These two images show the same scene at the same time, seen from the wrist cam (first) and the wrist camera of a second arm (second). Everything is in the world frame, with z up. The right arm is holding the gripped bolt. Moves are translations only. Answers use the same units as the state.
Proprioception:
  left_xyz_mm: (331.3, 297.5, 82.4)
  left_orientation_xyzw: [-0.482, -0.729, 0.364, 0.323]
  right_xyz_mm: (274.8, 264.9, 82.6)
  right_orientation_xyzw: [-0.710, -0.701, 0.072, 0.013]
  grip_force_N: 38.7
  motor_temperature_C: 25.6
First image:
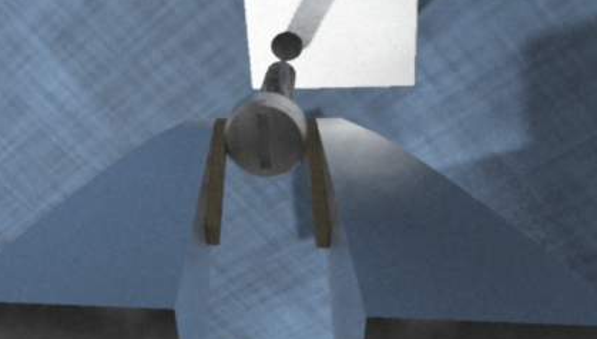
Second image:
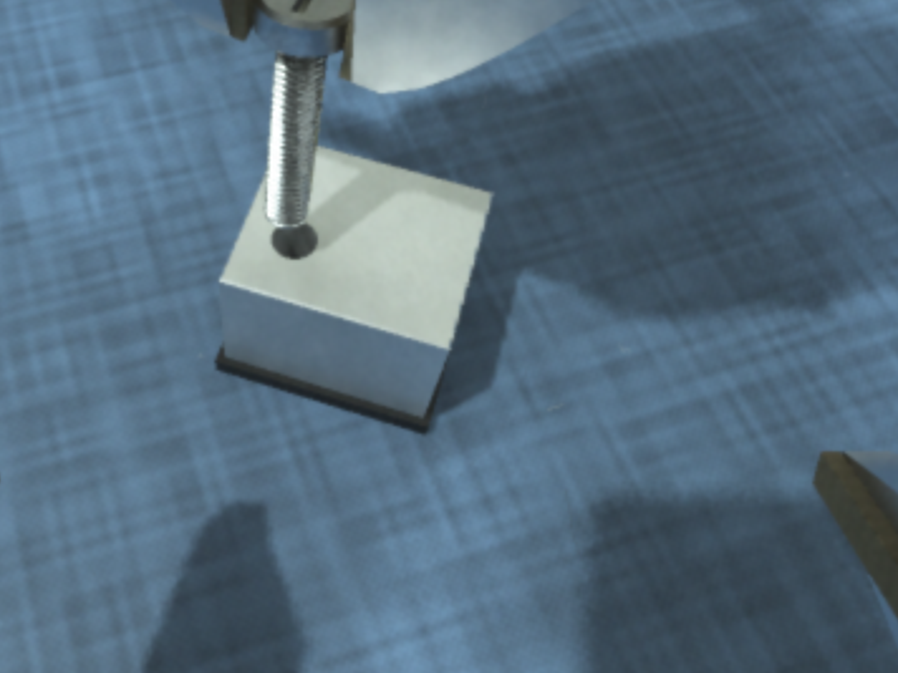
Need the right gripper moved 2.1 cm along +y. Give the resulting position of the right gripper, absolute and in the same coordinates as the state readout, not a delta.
(274.8, 285.9, 82.6)
